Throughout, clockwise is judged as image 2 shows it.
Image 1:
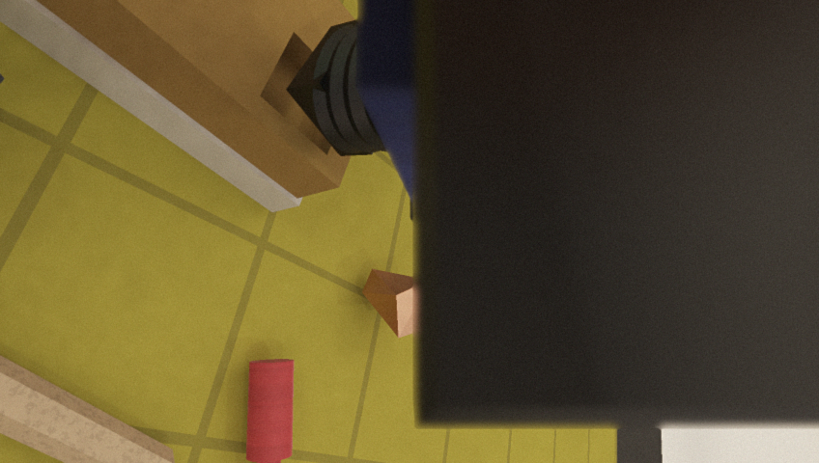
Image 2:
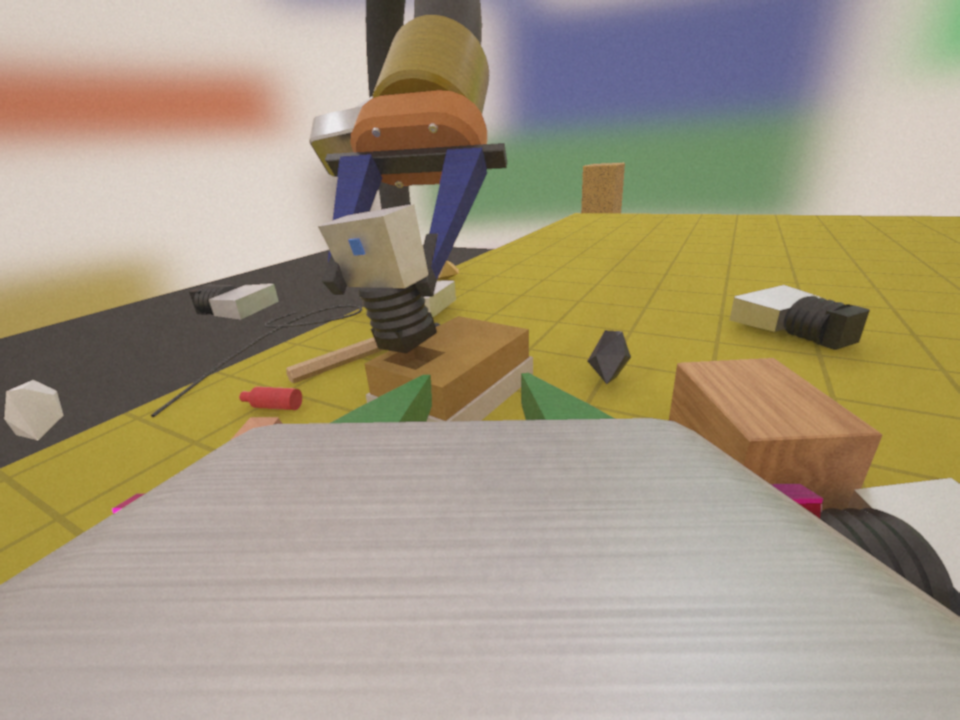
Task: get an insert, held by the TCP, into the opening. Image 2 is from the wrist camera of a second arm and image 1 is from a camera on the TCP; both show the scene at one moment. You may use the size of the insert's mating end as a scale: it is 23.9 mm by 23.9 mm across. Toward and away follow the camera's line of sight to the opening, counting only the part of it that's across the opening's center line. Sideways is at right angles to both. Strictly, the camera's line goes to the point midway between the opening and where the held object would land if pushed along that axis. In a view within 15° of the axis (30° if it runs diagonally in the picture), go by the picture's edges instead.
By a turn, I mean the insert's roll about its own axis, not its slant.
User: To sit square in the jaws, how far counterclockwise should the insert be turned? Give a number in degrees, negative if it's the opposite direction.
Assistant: 26
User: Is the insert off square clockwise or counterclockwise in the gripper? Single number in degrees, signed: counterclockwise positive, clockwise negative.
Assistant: -26
